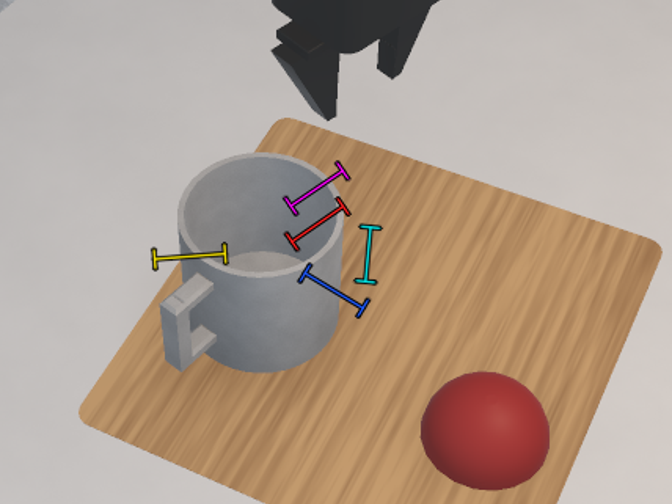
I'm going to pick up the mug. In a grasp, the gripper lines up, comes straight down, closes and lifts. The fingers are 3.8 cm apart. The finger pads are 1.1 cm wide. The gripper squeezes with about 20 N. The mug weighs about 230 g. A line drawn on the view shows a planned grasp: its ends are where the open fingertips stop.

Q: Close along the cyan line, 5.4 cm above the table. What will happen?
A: The fingers miss it, and close on air.
